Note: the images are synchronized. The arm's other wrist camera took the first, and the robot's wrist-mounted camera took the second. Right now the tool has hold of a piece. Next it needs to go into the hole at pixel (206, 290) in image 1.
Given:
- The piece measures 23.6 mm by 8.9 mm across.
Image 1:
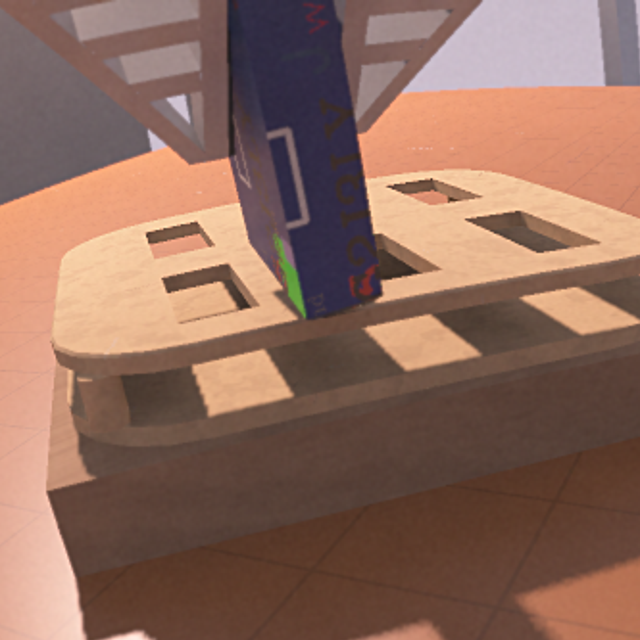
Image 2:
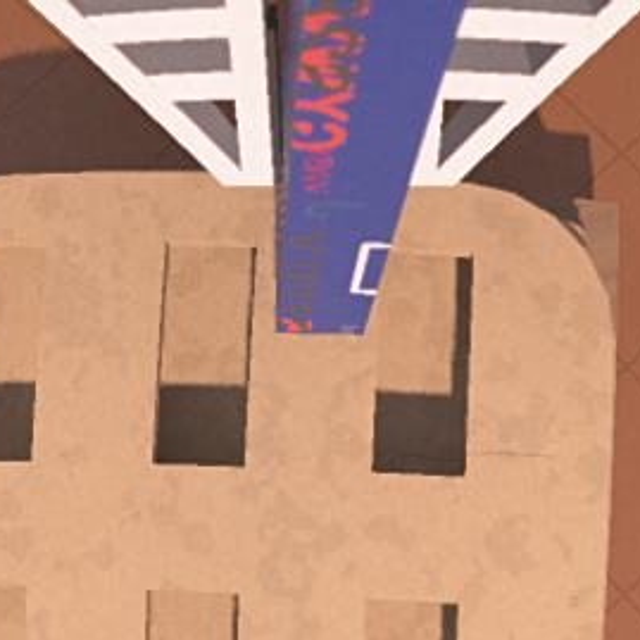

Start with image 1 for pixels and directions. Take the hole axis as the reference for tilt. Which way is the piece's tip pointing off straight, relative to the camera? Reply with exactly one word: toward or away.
away
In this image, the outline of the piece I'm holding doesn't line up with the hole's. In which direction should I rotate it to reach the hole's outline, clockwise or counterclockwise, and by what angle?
Clockwise, 3°.
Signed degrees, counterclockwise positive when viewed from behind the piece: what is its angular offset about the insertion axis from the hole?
+3
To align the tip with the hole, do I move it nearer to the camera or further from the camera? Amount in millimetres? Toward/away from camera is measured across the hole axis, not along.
10.8 mm further
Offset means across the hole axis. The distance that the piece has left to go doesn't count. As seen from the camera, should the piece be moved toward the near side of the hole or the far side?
far
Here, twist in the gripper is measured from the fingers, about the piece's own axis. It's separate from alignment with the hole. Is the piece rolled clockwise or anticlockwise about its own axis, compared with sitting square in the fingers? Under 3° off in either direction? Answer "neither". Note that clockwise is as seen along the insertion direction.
neither
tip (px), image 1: (311, 272)
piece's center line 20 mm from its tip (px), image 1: (279, 114)
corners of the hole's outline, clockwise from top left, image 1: (161, 277), (228, 262), (260, 306), (178, 324)
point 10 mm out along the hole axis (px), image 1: (191, 217)
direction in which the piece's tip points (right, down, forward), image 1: [0.19, 0.72, 0.66]
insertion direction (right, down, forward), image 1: [0.16, 0.85, 0.51]
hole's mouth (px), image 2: (423, 359)
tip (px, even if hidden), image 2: (318, 234)
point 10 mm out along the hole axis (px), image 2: (431, 342)
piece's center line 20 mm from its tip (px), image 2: (334, 135)
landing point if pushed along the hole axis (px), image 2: (318, 241)
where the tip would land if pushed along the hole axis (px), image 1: (315, 295)
